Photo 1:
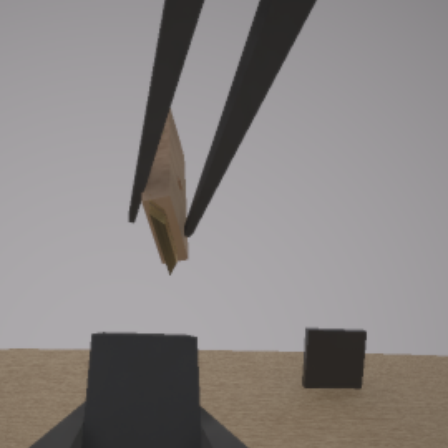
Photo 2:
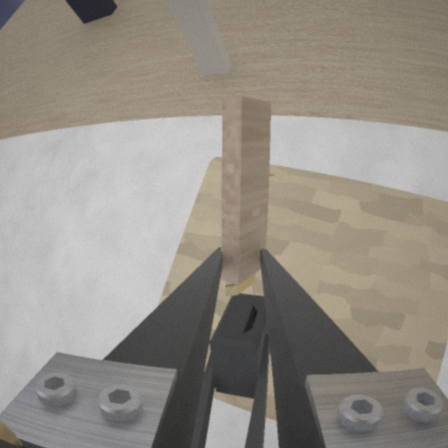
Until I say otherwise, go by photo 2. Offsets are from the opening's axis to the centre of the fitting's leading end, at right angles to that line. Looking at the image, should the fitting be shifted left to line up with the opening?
No

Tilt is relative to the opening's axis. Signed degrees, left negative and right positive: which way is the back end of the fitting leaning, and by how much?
+4°

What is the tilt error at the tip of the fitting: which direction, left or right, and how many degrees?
Left, 4°

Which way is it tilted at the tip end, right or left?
left

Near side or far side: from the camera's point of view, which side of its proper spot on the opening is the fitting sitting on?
Near side

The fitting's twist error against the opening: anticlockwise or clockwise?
The twist error is clockwise.

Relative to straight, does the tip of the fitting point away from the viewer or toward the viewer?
toward
